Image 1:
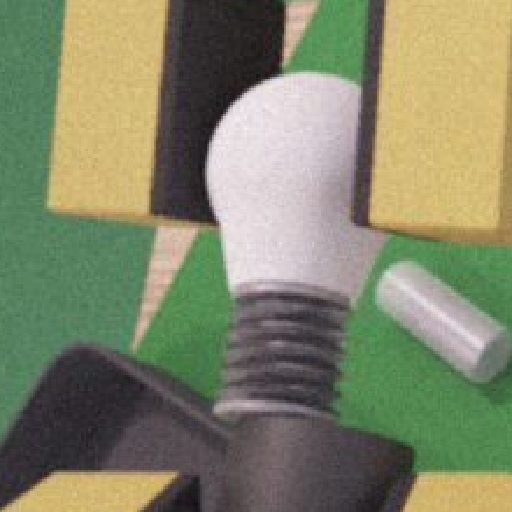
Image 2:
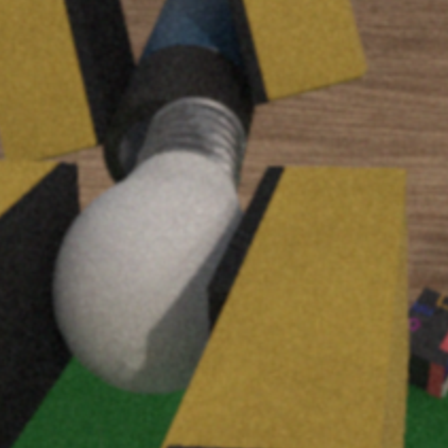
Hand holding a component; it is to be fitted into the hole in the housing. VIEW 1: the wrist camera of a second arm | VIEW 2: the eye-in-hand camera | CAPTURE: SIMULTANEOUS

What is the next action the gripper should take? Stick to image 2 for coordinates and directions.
Tilt the component's back end 3.8 degrees away from the viewer, pivoting on its leading end. Move the component 2.5 mm to the left and 5.3 mm away from the viewer. Then guide it straight in.
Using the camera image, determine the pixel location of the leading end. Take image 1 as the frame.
[276, 421]
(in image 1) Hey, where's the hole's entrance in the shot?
[326, 438]
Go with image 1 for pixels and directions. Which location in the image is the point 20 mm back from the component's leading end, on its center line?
[300, 247]
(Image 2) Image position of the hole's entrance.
[172, 158]
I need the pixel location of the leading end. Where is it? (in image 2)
[197, 137]
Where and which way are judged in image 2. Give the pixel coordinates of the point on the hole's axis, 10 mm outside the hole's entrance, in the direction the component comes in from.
[156, 205]
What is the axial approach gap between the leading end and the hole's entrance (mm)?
0.6 mm
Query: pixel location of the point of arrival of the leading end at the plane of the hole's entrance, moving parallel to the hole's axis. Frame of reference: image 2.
[198, 135]
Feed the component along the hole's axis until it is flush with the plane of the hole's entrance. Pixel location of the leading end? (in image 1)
[275, 427]
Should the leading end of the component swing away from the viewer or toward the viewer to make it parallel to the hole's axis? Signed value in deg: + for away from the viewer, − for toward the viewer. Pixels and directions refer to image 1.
-1.4
